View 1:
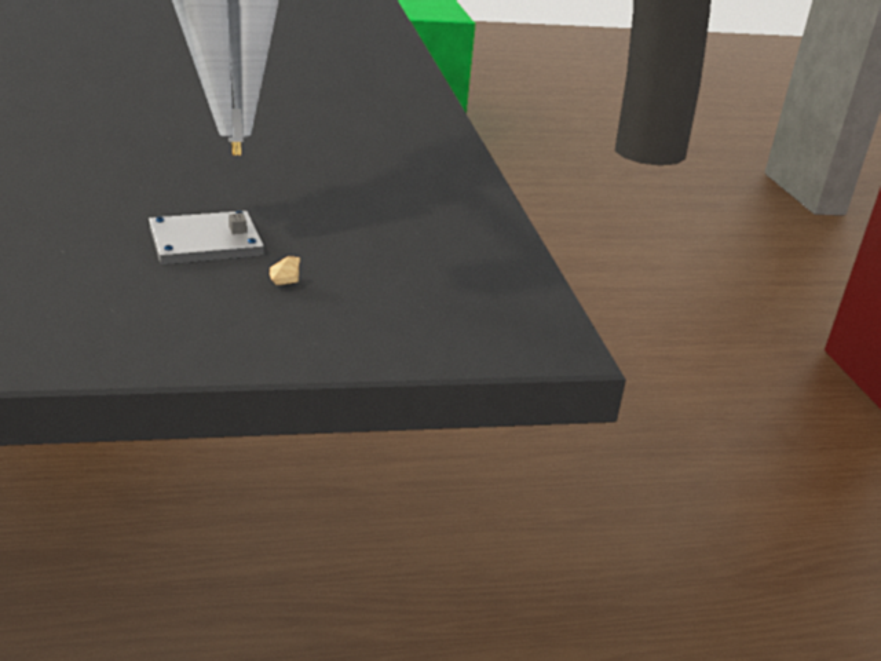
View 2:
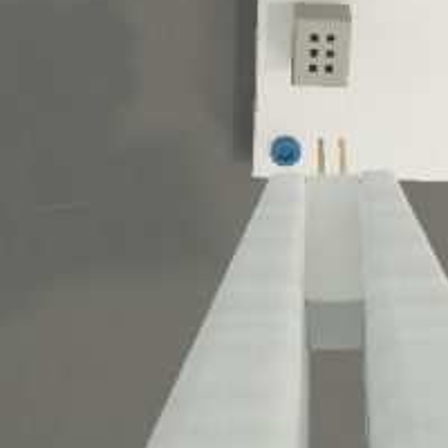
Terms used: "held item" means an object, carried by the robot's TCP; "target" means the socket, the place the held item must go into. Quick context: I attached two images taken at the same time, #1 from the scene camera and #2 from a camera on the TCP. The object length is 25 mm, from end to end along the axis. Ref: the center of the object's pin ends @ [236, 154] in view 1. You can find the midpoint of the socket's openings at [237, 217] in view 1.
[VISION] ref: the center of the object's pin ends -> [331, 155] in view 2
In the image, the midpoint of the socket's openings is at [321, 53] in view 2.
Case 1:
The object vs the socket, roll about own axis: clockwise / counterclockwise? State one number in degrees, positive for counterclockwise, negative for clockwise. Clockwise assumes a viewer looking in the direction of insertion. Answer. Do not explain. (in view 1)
4

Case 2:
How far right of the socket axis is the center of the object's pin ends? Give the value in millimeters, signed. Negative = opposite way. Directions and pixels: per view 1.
0

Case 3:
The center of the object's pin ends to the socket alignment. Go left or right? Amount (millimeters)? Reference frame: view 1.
0 mm

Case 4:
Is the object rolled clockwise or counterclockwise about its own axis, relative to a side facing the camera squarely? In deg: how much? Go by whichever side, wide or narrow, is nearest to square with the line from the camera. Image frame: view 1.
Hard to tell from this view: probably between 5° clockwise and 56° counterclockwise. A closer look or another angle would help.

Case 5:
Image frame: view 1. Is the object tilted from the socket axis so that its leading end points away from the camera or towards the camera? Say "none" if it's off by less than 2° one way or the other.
Towards

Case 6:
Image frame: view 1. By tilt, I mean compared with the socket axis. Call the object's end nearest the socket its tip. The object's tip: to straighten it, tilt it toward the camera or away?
Away, by 19°.

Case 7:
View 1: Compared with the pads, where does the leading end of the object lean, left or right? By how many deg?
0°

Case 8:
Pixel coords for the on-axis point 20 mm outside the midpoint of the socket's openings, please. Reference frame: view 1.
[236, 185]

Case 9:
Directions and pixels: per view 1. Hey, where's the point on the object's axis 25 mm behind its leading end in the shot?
[233, 109]

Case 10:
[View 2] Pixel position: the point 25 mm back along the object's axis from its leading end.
[335, 323]

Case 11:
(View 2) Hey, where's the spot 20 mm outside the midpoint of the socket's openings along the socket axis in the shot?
[327, 101]

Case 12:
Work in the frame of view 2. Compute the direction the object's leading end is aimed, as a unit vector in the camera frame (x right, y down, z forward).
[-0.03, -0.60, 0.80]

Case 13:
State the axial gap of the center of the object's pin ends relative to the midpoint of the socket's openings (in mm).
39 mm

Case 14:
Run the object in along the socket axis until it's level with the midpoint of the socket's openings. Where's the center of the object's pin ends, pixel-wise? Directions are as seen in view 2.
[320, 49]

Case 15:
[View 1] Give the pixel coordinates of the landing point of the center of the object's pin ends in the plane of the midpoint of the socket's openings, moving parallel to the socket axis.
[238, 217]

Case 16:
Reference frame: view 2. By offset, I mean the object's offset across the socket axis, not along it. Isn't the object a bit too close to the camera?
Yes

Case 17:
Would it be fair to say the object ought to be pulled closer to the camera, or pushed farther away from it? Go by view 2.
pushed

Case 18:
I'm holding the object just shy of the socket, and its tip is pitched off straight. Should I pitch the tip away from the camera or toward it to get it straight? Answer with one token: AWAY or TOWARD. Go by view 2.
AWAY

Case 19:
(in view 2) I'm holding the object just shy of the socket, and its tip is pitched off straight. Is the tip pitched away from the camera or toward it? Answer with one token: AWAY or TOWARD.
TOWARD
